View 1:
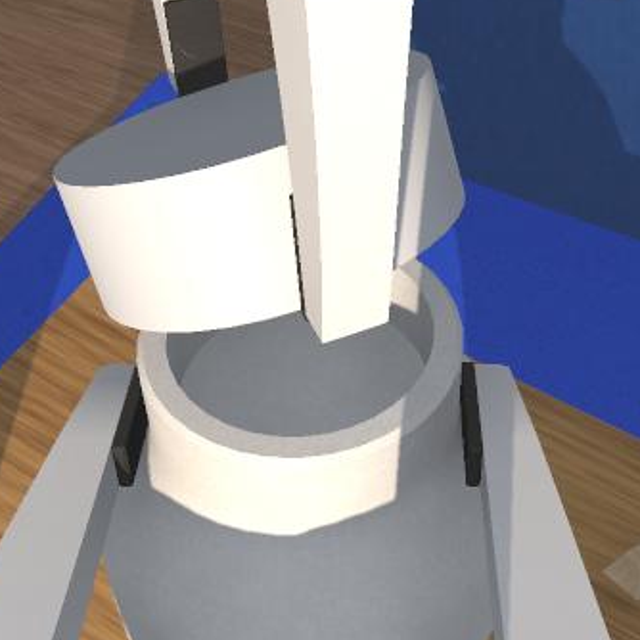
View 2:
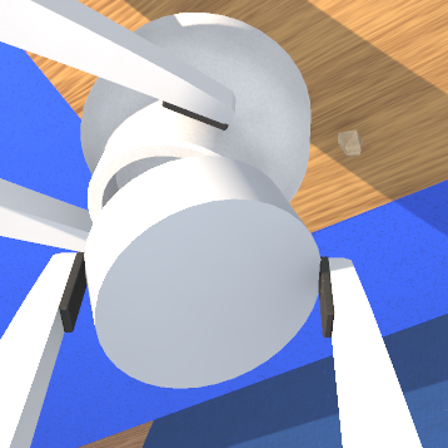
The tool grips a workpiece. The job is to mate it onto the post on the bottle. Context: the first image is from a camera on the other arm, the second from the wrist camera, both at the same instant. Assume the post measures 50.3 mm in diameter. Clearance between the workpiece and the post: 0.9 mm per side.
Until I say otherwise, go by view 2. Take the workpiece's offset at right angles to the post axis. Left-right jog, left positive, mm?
7 mm
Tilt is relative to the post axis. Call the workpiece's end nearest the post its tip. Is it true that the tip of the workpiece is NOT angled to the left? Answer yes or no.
no
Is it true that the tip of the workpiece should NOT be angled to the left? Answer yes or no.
yes
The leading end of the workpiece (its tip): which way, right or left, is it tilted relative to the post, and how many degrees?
Left, 22.0°
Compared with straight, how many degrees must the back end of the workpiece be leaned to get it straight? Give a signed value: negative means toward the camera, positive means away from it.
+12.5°
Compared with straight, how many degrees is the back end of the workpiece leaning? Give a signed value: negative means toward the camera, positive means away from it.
-12.5°
